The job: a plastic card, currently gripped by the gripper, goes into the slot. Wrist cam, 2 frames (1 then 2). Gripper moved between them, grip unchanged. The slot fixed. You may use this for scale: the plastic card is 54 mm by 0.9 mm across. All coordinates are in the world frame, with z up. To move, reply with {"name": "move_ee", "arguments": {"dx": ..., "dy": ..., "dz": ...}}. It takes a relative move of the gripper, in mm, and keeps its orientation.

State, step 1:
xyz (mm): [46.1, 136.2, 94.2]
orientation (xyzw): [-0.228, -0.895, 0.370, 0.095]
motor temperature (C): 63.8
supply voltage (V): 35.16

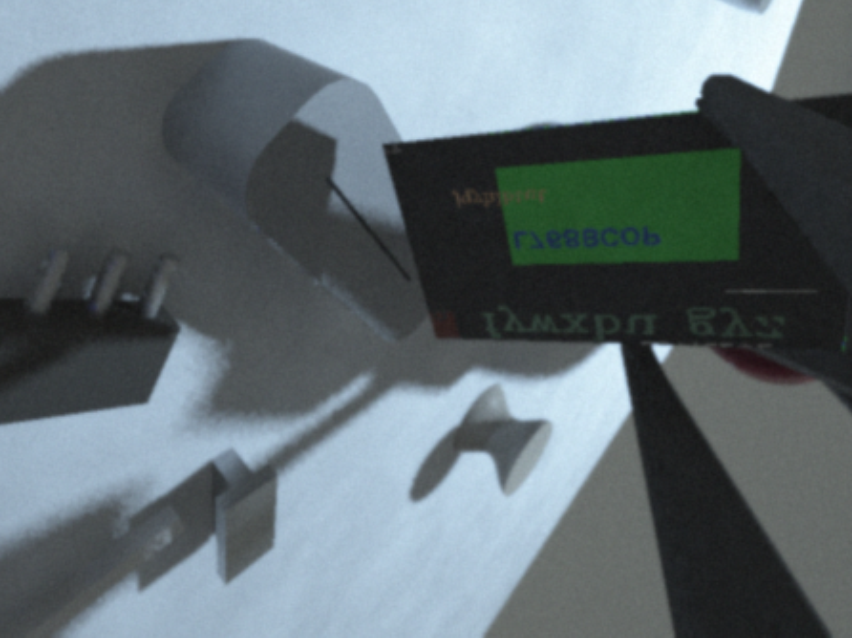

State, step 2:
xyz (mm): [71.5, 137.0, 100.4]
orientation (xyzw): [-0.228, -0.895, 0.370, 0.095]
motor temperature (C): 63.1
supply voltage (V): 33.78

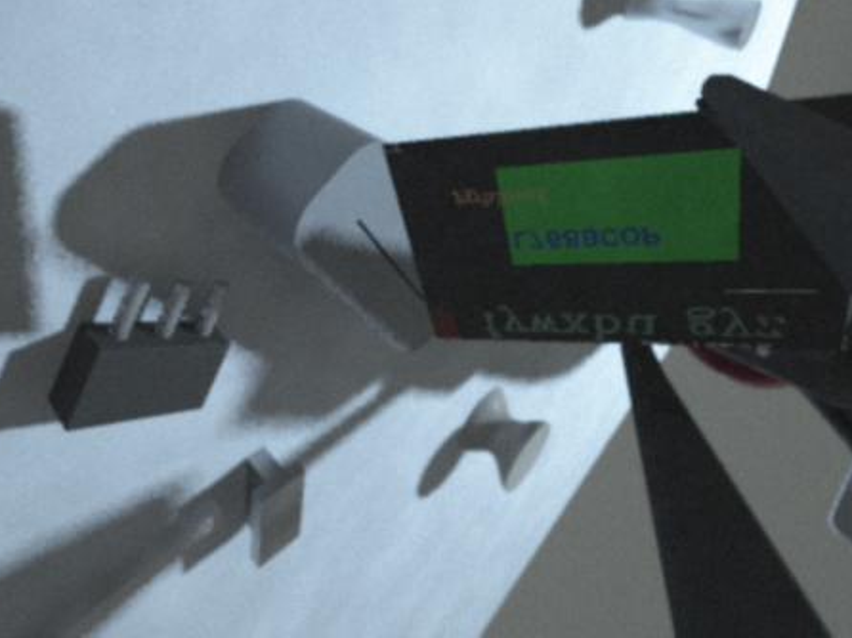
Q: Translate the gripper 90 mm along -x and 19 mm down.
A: {"name": "move_ee", "arguments": {"dx": -90.0, "dy": 0.0, "dz": -19.0}}
